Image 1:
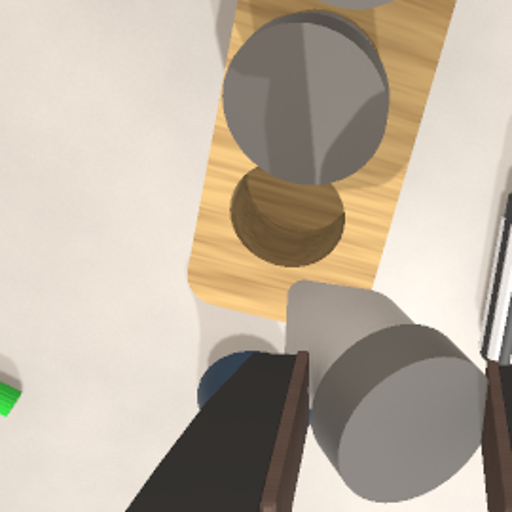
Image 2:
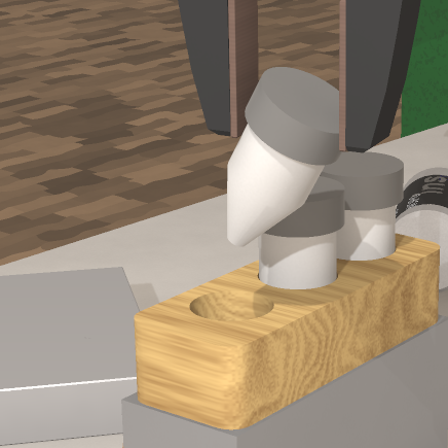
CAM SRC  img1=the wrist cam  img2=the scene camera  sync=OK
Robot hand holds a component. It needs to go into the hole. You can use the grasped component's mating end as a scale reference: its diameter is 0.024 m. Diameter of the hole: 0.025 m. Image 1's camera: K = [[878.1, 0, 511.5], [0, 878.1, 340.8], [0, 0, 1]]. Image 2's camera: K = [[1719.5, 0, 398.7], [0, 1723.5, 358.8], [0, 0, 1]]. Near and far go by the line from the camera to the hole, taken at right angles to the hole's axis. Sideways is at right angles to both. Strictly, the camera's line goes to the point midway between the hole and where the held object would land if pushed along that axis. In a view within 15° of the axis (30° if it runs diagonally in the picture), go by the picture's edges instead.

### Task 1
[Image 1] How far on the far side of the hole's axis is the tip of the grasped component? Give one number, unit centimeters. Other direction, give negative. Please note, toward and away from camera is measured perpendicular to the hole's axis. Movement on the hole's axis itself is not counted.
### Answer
0.5

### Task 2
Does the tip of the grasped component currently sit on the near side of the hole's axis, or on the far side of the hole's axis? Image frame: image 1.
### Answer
Far side

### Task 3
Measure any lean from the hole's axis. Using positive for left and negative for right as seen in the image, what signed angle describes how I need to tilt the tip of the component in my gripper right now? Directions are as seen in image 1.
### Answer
-28°

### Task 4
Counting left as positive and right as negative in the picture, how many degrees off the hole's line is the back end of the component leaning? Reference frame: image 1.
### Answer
-28°

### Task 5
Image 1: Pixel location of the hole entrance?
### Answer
(287, 215)

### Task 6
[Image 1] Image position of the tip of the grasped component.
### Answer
(301, 293)

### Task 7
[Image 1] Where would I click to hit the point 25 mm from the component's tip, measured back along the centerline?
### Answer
(354, 355)

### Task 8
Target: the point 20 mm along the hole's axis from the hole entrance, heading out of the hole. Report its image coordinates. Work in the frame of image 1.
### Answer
(274, 251)

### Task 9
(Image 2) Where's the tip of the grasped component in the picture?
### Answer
(236, 239)

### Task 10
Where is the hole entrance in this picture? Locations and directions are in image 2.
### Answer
(231, 305)

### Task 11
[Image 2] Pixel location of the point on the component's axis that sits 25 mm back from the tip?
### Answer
(272, 171)

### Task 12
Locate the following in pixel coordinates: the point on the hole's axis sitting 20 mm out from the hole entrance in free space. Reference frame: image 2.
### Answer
(230, 241)

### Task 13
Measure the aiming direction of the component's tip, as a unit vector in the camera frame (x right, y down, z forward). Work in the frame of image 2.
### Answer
[-0.45, 0.71, 0.54]

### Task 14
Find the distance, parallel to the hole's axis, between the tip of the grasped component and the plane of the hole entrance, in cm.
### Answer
2.3 cm

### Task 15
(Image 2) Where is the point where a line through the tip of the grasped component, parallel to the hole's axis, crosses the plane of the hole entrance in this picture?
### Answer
(238, 316)

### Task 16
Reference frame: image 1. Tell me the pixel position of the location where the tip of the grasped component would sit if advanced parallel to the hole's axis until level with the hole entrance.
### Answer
(313, 247)

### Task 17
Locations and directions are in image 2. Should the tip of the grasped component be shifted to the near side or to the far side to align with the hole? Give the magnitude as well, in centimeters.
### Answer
0.9 cm to the far side

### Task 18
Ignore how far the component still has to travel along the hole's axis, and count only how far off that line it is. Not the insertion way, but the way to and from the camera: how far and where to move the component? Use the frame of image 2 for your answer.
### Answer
9 mm farther from the camera

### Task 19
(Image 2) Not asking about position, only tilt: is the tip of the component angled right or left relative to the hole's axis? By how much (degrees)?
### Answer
24° left

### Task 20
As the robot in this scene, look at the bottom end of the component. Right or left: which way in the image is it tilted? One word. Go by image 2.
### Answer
left
